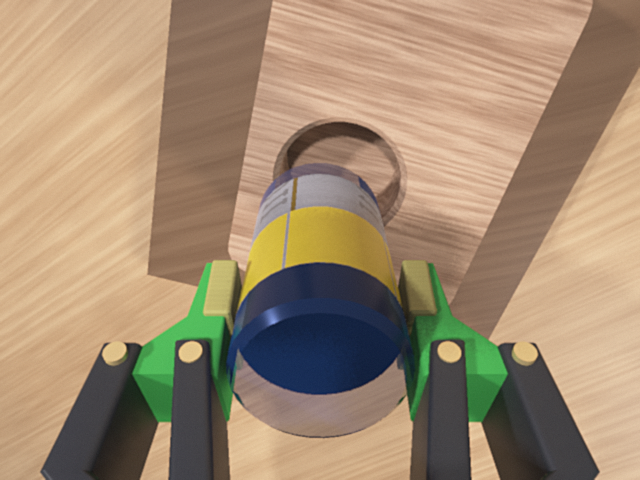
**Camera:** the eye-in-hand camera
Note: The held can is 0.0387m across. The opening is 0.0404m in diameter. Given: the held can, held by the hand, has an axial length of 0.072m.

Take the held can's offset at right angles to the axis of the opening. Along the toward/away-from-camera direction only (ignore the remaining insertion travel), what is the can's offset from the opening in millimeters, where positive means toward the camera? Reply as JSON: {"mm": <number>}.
{"mm": -8.5}
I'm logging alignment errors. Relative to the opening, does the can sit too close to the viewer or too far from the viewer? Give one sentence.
It sits too far from the viewer.
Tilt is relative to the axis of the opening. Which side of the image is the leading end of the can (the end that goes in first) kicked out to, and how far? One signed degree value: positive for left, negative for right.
4°
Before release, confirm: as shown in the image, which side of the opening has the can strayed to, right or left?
Left
